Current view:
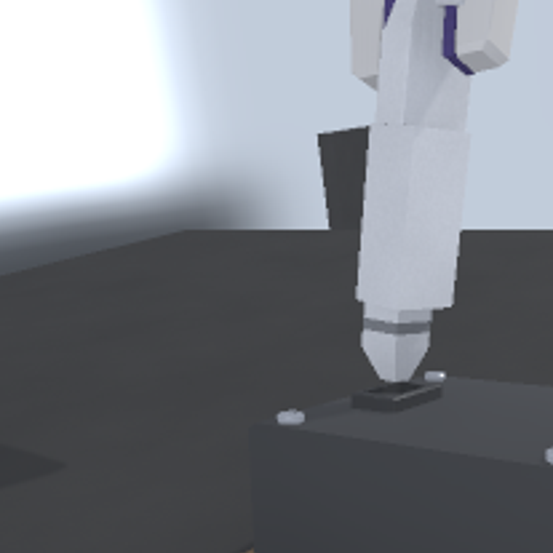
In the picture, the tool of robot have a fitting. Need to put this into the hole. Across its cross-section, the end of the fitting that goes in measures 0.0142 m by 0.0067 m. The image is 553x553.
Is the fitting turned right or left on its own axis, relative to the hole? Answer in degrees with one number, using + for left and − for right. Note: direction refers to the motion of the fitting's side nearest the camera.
14

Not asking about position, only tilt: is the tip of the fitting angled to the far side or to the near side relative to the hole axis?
Far side

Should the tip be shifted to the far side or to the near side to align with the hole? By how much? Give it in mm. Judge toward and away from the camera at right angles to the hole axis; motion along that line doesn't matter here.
Can't tell exactly from this view: somewhere between 9 mm to the near side and 4 mm to the far side. I'd look again from closer, or from another side.

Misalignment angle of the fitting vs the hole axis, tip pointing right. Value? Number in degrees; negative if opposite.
-6

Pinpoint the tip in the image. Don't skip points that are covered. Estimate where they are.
[396, 379]

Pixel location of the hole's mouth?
[397, 388]

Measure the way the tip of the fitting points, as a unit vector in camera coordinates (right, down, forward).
[-0.10, 0.95, 0.31]

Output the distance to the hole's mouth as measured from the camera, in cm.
17.6 cm

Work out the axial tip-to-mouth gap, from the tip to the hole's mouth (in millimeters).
2

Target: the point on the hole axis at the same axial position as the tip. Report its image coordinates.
[397, 379]

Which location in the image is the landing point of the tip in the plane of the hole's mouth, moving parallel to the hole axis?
[397, 388]

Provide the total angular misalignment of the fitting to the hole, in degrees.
7
